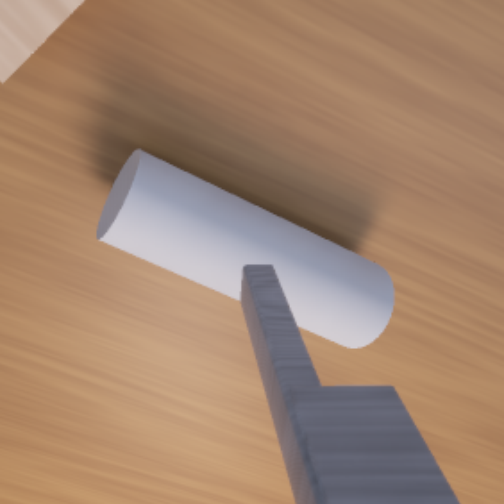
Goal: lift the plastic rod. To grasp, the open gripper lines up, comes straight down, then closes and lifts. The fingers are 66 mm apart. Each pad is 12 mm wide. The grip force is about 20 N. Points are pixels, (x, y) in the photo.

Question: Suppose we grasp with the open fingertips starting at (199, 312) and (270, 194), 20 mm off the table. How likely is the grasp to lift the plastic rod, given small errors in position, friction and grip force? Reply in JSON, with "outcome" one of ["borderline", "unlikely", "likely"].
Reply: {"outcome": "likely"}
